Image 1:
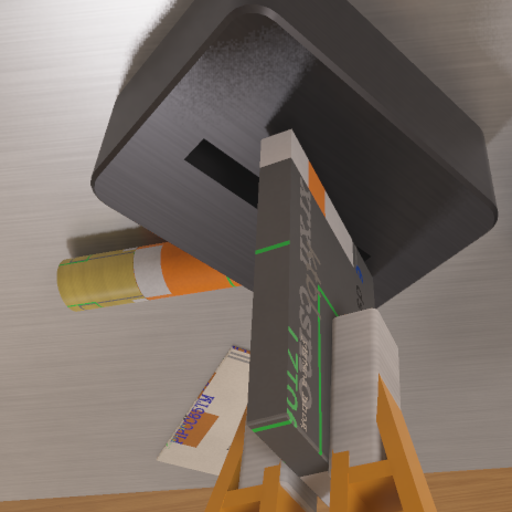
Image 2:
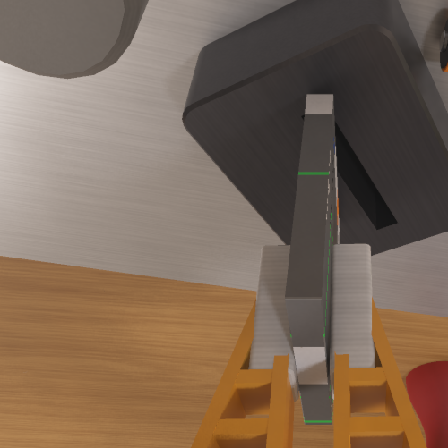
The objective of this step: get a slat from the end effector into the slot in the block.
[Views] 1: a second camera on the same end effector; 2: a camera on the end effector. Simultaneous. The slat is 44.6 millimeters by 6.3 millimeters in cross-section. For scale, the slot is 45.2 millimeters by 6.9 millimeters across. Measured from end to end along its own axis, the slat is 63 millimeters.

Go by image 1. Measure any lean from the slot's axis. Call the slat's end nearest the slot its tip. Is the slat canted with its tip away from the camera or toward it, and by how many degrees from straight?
Tip toward the camera, 2°
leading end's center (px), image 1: [322, 215]
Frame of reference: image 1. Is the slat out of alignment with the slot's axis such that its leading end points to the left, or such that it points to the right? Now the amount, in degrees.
2° left
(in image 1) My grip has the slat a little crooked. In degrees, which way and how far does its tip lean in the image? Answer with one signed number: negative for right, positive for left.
2°
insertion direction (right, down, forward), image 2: [-0.01, -0.79, 0.62]
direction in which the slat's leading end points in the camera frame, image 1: [-0.05, -0.82, 0.57]
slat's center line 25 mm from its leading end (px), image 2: [320, 235]
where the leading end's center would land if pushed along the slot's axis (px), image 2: [325, 166]
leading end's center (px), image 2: [324, 168]
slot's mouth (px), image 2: [353, 174]
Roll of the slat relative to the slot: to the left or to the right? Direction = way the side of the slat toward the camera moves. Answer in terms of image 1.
right
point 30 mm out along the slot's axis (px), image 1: [276, 319]
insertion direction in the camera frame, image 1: [-0.02, -0.80, 0.60]
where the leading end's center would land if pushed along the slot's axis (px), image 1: [323, 211]
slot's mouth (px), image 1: [284, 211]
